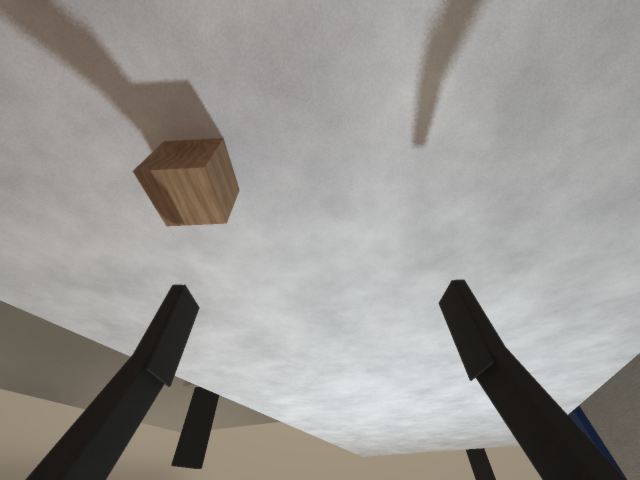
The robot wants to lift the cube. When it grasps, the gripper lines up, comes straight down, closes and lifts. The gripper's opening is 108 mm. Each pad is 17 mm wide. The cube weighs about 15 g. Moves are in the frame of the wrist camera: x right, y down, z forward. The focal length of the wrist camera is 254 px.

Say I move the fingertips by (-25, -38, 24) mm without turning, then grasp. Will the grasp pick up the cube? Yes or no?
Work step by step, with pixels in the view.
Open fingertips: (166, 213) and (373, 210)
Their height above the table: 16 mm
Way in: clear.
The fingers overlap it by 13 mm from their tips.
They meet a corner or a slope.
That's too steep for friction to hold.
Answer: No
